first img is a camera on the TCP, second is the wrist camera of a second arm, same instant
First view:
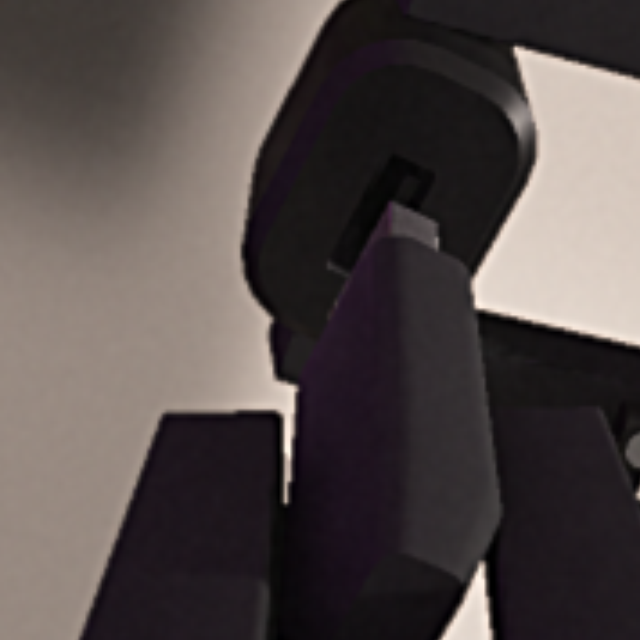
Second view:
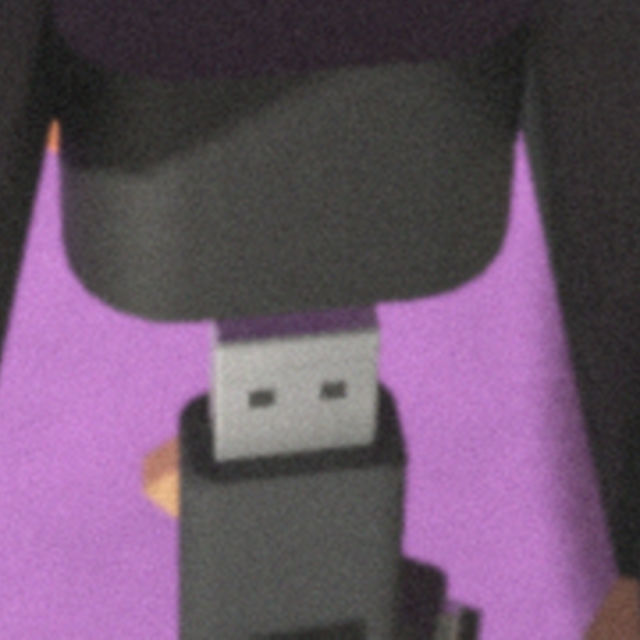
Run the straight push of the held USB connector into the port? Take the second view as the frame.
Yes. It's lined up and straight, so push it straight in.
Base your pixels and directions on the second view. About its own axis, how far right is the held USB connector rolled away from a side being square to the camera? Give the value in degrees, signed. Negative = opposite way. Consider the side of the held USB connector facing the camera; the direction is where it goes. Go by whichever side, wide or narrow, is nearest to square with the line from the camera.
10
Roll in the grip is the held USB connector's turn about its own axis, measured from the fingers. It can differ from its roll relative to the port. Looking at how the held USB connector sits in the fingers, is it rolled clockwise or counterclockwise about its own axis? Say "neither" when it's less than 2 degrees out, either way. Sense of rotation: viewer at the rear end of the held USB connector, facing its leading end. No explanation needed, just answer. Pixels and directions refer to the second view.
clockwise
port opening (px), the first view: (380, 220)
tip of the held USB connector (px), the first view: (382, 268)
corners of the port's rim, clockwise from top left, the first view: (386, 150), (438, 174), (375, 289), (324, 266)
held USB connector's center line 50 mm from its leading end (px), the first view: (388, 631)
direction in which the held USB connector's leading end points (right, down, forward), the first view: [0.01, -0.30, 0.95]
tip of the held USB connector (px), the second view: (295, 313)
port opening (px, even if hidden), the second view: (298, 207)
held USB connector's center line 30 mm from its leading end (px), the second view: (286, 584)
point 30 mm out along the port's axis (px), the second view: (288, 499)
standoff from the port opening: 10.2 mm
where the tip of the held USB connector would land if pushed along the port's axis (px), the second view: (298, 207)
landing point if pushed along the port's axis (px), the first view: (380, 221)
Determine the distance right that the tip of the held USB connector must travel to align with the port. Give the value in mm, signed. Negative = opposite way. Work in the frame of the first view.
0.0
